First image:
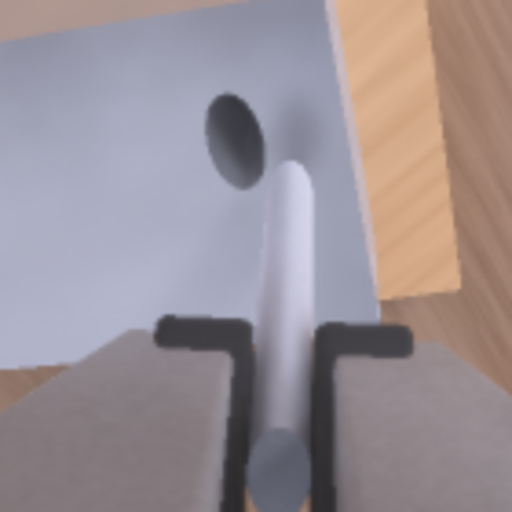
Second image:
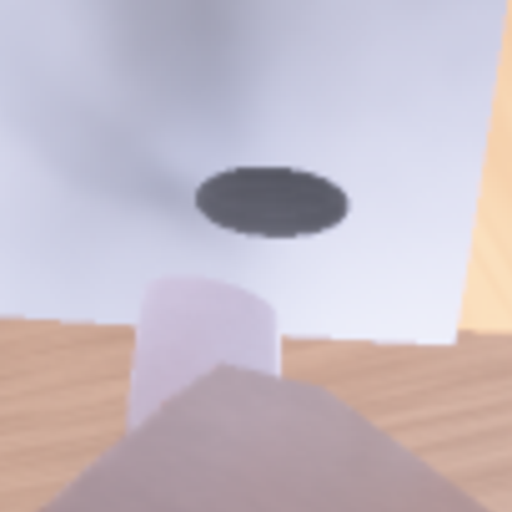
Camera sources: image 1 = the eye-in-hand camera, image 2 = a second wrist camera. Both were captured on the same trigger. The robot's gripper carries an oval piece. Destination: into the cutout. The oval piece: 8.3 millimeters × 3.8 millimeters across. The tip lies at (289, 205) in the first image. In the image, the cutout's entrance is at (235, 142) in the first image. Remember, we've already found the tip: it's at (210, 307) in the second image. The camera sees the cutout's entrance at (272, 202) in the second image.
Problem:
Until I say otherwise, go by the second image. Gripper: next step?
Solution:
Turn the oval piece 12 degrees anticlockwise, as seen from its rear end. Move the oval piece 3 mm to the right and 4 mm nearer to the camera. Then push it straight in.
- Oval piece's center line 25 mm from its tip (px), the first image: (280, 421)
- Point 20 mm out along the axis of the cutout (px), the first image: (217, 286)
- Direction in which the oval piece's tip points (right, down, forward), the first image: [-0.01, -0.48, 0.88]
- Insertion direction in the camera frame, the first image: [-0.01, -0.48, 0.88]
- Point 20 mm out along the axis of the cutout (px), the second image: (274, 398)
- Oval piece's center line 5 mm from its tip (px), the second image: (208, 356)
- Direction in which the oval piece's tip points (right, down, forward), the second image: [-0.01, -0.48, 0.88]
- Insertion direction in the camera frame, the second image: [-0.01, -0.48, 0.88]
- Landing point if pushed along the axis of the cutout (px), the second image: (213, 258)
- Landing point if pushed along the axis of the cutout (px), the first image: (290, 169)
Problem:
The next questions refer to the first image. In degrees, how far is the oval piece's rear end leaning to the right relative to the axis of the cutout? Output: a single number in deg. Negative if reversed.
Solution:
0
